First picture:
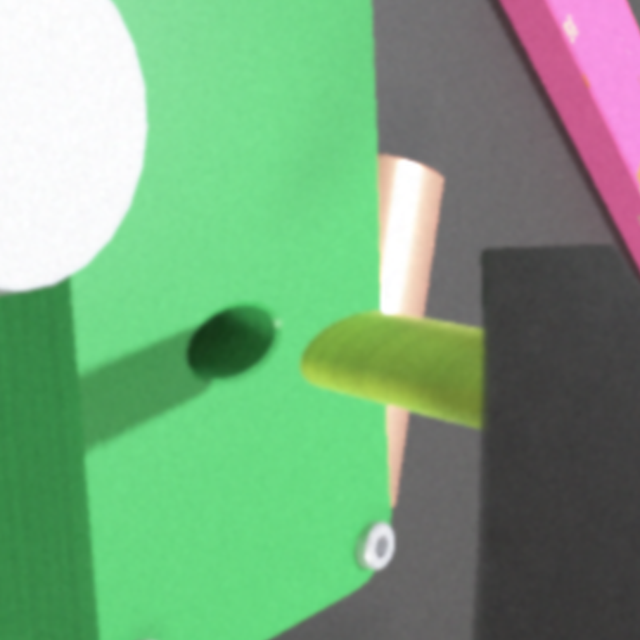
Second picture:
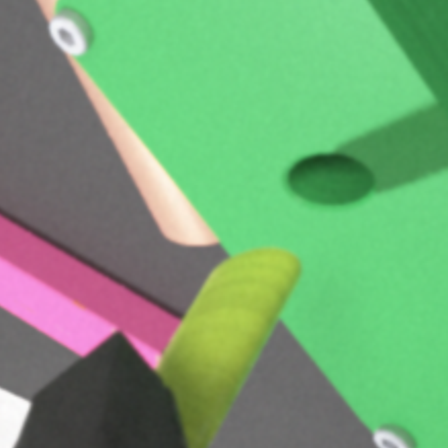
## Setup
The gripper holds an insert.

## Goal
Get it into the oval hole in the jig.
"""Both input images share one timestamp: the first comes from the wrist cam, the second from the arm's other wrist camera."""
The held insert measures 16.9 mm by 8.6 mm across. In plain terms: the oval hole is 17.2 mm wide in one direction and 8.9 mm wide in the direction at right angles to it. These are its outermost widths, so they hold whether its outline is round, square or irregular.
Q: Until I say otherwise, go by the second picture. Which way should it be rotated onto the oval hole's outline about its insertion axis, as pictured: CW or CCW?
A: CW
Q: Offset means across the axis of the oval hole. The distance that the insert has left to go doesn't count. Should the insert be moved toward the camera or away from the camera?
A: toward the camera
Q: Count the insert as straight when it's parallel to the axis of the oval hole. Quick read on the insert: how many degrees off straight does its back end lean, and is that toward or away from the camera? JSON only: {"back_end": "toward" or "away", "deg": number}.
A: {"back_end": "toward", "deg": 15}
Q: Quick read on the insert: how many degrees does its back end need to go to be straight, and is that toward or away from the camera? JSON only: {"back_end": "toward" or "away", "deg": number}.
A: {"back_end": "away", "deg": 15}
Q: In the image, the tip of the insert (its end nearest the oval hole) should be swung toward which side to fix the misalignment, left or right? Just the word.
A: right
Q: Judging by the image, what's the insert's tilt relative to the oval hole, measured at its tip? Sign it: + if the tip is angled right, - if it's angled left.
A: -7°
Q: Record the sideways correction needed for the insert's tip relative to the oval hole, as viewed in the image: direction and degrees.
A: Right, 7°
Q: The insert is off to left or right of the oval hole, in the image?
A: Right
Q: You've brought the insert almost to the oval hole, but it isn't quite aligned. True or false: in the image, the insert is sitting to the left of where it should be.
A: False
